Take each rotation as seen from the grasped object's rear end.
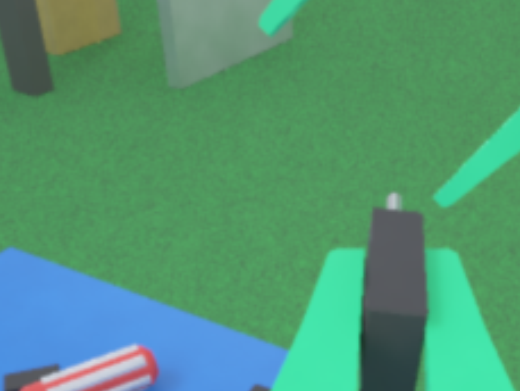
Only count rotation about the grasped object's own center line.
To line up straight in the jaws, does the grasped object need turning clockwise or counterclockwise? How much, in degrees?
counterclockwise, 7°

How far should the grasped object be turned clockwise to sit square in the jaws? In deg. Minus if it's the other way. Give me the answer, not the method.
-7
